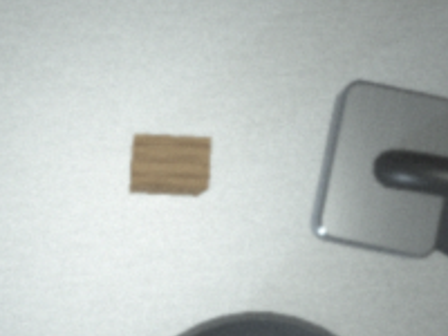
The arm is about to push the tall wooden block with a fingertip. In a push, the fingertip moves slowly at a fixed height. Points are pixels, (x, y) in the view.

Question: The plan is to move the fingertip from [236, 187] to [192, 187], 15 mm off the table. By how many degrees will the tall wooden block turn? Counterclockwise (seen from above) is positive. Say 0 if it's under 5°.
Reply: -11
